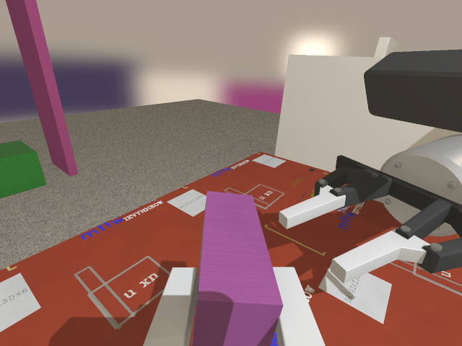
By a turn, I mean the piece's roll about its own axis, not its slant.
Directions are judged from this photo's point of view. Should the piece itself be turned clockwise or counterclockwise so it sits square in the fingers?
counterclockwise
